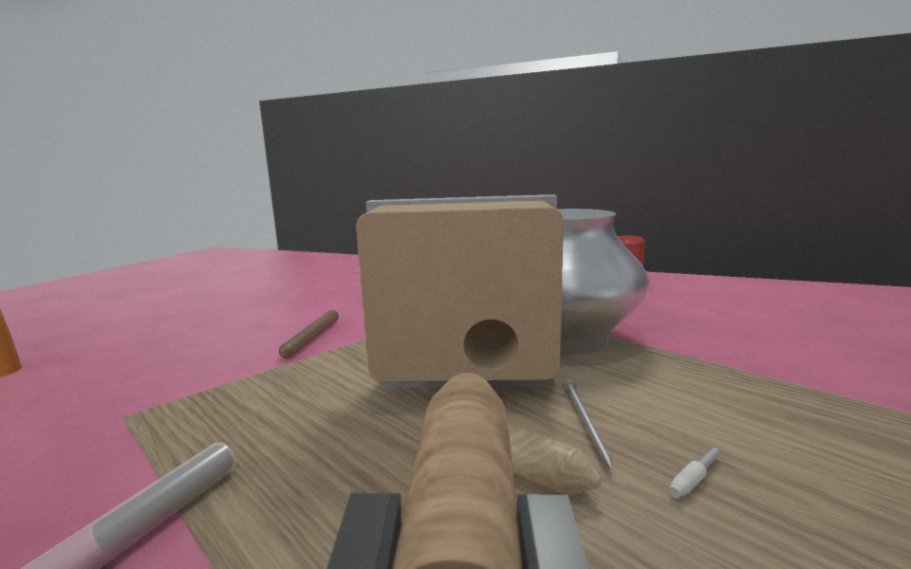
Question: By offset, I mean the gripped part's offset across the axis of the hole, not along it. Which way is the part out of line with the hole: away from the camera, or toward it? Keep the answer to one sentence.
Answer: It is out of line toward the camera.
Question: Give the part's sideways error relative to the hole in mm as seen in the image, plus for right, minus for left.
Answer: -10 mm
